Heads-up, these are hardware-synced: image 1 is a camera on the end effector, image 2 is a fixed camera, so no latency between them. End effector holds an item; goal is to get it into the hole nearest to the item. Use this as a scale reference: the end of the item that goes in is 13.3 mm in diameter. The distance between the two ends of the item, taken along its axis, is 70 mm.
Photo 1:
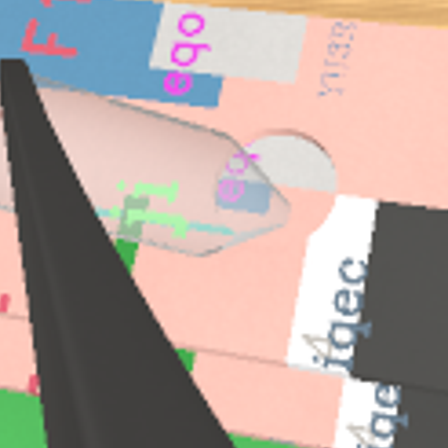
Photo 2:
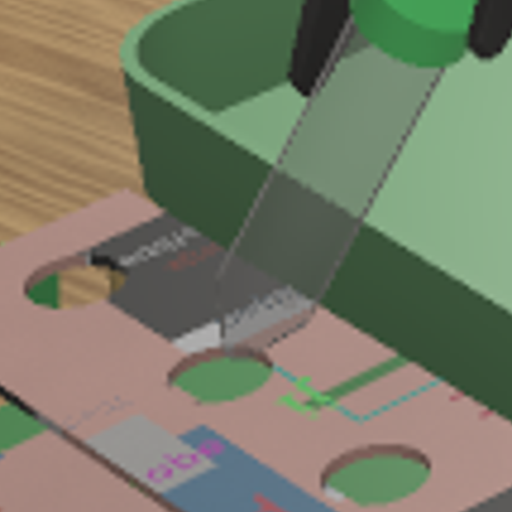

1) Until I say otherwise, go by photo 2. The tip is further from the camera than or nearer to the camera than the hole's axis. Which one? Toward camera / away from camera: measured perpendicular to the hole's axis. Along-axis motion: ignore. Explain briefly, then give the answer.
Photo 2: tip at [234, 353], hole at [219, 374]
Photo 1: tip at [279, 212], hole at [275, 186]
Let g be the gap along the axis, d the offset away from photo 2's camera, and s the offset to the right in photo 2
s ≈ 2.3 mm
In photo 2 it looks 2.4 mm out along the axis: 0.86 g + 0.52 d = 2.4
In photo 1 it looks -2.8 mm out along the axis: 0.43 g - 0.8 d - 0.41 s = -2.8
Solving: g = 1.0 mm, d = 2.9 mm
Answer: Further
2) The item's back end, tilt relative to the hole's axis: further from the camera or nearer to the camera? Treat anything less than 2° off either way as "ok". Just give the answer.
Nearer
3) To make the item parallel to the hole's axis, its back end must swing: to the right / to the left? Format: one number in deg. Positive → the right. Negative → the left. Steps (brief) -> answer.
Tip at [234, 353]
50 mm back along its center line: [370, 96]
If it were straight, that would be at [175, 15]
The difference has a component of 176.3 px to the right
At about 8.0 px/mm, that's 176.3 / 8.0 = 22.0 mm
Its back end leans asin(22.0 / 50) = 26° that way, so its tip points to the left
Answer: -26
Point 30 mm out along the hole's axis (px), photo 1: [219, 61]
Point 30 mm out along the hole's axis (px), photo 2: [184, 175]
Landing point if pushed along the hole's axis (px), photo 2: [235, 359]
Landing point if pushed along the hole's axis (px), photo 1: [281, 216]
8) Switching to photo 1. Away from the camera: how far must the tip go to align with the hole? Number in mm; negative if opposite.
+3.6
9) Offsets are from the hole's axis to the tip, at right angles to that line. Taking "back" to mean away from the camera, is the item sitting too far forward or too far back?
too far forward
